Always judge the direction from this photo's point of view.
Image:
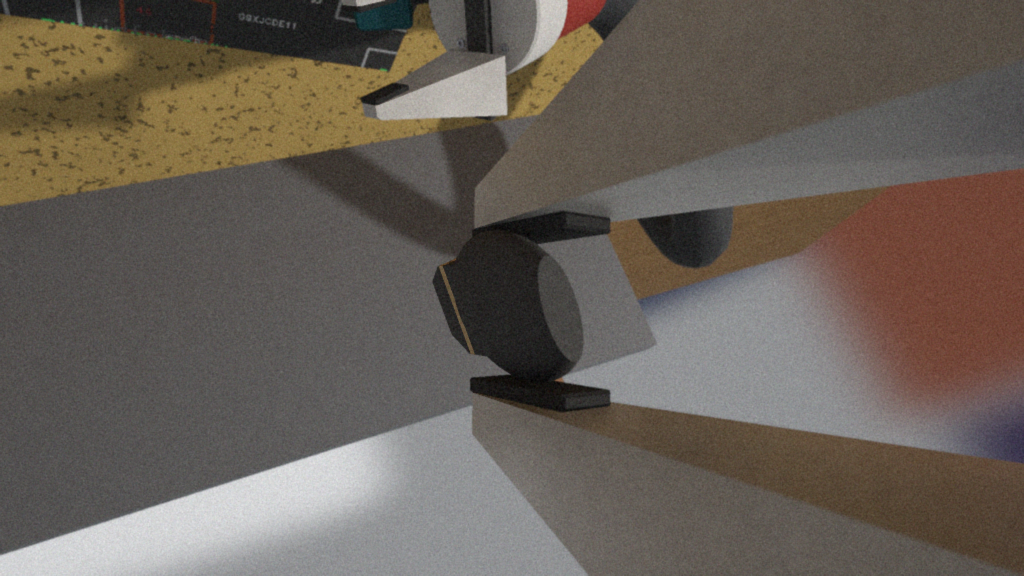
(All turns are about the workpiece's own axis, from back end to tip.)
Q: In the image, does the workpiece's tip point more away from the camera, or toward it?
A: Away
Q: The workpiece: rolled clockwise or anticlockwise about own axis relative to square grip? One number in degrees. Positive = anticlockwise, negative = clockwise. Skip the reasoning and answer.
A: 24
